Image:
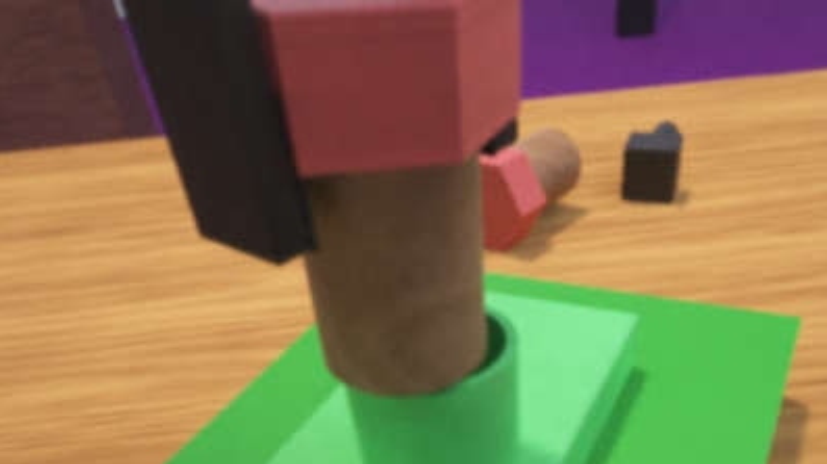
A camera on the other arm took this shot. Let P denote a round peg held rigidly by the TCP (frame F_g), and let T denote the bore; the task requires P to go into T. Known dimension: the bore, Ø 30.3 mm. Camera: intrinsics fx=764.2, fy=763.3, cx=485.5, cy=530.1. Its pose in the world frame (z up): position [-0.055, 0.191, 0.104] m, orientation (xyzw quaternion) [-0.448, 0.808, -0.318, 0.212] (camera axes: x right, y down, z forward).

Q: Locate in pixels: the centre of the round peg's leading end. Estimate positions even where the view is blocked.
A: x=406, y=357
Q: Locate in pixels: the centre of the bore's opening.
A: x=427, y=342
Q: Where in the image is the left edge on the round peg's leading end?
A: x=336, y=364
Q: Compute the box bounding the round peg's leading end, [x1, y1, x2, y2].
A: [336, 320, 476, 398]
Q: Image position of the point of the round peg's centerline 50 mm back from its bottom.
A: x=369, y=45
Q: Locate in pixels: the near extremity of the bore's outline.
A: x=434, y=387
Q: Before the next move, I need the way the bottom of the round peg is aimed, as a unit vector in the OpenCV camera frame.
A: [0.03, 0.70, 0.71]
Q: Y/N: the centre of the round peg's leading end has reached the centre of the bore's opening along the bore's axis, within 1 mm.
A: Yes
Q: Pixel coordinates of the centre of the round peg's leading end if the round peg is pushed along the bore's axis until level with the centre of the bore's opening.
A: x=406, y=359
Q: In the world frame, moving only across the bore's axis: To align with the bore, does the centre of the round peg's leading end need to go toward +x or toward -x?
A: +x
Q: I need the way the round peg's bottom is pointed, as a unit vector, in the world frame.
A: [0.02, 0.02, -1.00]
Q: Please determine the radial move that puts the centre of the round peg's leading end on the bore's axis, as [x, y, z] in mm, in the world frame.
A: [2.8, -5.9, 0.0]
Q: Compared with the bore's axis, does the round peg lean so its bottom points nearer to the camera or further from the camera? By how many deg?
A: Further, 0.5°
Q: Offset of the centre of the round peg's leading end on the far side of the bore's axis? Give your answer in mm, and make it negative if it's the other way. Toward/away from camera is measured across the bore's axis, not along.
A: -4.9
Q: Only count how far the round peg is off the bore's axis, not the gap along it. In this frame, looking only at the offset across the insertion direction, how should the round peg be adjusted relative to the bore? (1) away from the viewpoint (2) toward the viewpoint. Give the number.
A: 1
